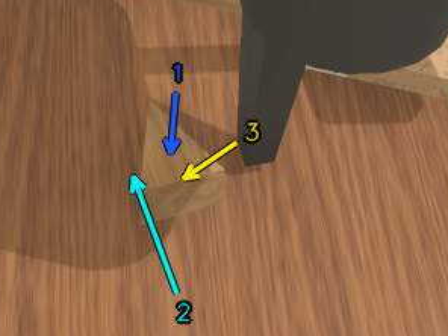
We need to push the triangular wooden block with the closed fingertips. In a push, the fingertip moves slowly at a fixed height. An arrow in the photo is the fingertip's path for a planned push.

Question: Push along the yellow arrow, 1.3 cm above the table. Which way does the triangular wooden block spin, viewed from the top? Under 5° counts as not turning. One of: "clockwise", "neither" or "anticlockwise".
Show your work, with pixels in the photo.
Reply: The push goes from [235, 143] to [184, 178].
In the photo, it goes mostly left.
The center of mass is at [170, 170].
The push's line passes below the center of mass.
Pushing left, below the center of mass, turns it clockwise.
Answer: clockwise
